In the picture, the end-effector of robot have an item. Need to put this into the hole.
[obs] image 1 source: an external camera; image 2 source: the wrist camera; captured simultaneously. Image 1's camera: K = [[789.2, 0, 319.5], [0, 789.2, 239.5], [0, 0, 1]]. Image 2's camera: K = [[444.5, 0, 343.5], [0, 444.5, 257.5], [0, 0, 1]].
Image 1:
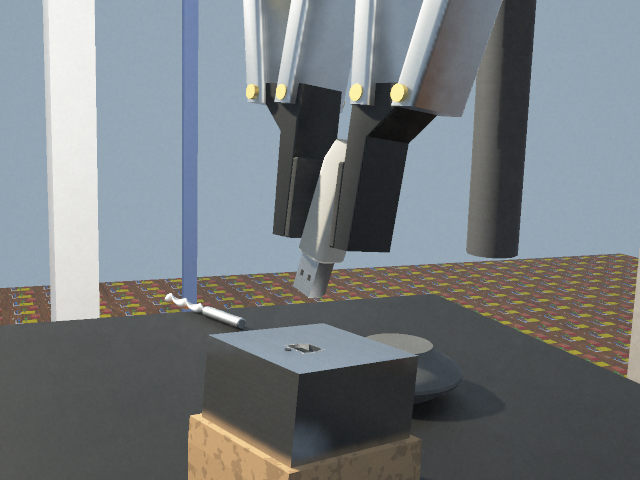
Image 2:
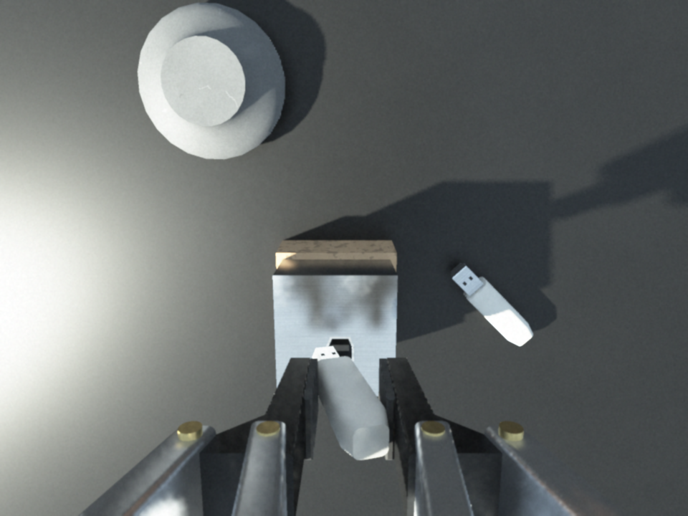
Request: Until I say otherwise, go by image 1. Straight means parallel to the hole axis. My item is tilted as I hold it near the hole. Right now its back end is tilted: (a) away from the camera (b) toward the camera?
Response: b
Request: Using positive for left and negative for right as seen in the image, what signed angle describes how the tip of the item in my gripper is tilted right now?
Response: 11°
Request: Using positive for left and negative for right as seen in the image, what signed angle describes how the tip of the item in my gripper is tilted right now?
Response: 11°
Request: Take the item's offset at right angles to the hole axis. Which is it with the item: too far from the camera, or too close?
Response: Too far from the camera, 6.4 mm.
